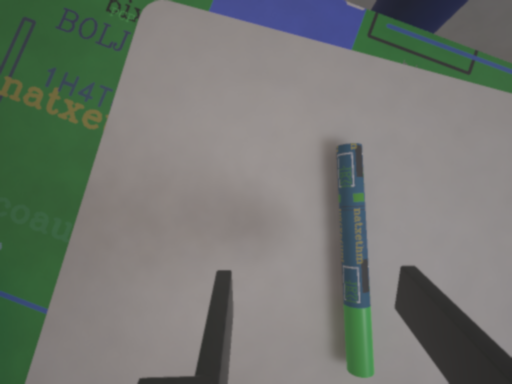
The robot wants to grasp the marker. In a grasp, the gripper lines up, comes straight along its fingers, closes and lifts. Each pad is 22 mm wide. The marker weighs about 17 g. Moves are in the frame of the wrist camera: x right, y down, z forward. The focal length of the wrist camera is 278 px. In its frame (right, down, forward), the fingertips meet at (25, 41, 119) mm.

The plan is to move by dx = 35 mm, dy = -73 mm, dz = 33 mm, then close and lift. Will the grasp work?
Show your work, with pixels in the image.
Open fingertips: (302, 134) and (429, 132)
Their height above the table: 36 mm
Way in: clear.
Between the pads: nothing. They close 17 mm short of it.
Answer: No.

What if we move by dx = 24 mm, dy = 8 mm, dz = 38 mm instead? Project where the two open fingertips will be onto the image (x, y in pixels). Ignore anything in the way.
(281, 280) and (404, 277)

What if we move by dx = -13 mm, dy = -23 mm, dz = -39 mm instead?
(177, 260) and (419, 254)

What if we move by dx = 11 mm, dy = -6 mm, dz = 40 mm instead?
(257, 255) and (378, 252)
